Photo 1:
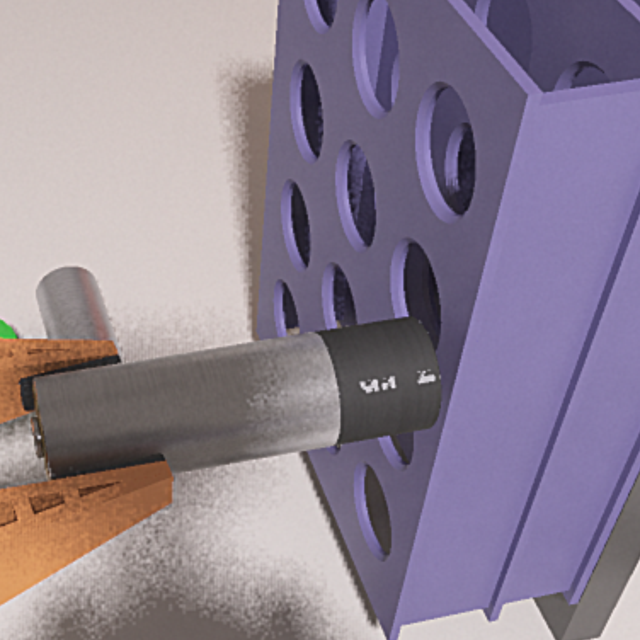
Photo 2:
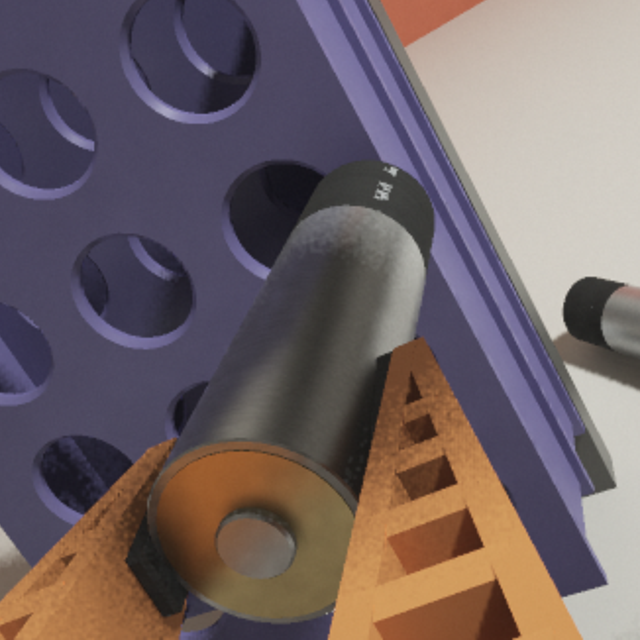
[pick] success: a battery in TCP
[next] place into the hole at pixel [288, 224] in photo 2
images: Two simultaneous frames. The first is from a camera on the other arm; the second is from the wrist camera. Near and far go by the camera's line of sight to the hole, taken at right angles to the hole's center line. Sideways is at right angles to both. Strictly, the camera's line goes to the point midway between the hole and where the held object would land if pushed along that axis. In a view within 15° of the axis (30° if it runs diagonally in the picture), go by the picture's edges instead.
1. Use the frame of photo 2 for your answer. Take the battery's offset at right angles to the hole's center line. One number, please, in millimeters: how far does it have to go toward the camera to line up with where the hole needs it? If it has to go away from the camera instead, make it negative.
-9 mm
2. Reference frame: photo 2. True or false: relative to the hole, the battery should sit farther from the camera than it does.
True
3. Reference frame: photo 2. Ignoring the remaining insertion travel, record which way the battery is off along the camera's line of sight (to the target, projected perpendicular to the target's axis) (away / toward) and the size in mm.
Toward, 9 mm
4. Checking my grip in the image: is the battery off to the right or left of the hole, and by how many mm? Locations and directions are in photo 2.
Right, 12 mm
